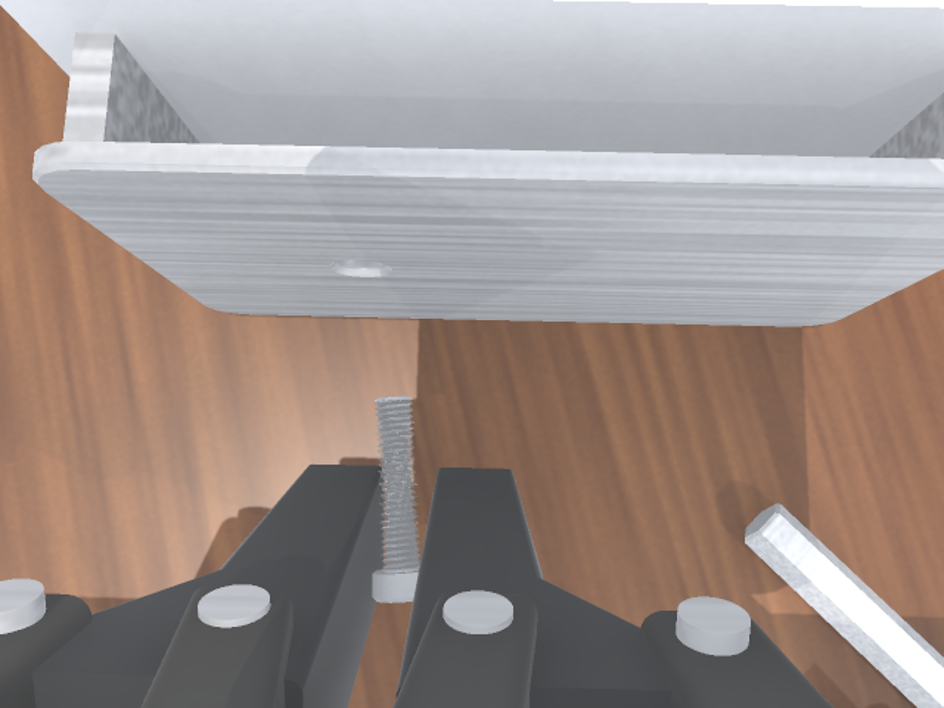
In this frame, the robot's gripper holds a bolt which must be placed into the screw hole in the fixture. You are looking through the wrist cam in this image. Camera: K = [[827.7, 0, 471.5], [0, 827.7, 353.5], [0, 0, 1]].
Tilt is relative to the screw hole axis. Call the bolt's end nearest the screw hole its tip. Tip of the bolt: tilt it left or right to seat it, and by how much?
Right by 5°
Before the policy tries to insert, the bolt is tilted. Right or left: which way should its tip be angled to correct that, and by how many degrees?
Right, 5 degrees
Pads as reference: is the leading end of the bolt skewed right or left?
Left
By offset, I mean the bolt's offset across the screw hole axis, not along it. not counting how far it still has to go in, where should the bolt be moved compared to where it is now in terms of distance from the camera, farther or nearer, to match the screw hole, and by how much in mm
nearer, 6.7 mm
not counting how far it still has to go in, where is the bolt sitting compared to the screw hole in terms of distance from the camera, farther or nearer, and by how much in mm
farther, 6.7 mm
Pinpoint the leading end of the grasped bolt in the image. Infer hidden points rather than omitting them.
[393, 398]
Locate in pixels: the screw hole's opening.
[361, 268]
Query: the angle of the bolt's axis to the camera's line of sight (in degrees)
84 degrees
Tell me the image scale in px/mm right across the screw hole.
10.4
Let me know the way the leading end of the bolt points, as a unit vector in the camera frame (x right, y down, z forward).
[-0.07, -0.99, 0.15]
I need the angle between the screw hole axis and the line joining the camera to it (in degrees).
75 degrees
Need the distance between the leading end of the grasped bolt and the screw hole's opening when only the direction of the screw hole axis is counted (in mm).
11.7 mm
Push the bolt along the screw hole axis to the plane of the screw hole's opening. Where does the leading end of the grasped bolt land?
[397, 287]
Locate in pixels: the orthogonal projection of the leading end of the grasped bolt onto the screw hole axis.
[355, 388]
